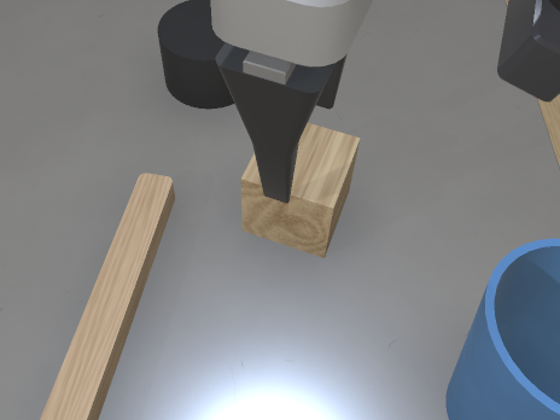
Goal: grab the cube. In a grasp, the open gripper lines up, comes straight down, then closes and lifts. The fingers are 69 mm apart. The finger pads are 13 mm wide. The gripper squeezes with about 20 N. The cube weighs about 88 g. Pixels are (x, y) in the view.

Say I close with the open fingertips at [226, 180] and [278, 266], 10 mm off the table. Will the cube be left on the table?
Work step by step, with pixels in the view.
Way in: clear.
The fingers overlap it by 43 mm from their tips.
They meet a corner or a slope.
That's too steep for friction to hold.
Answer: Yes.
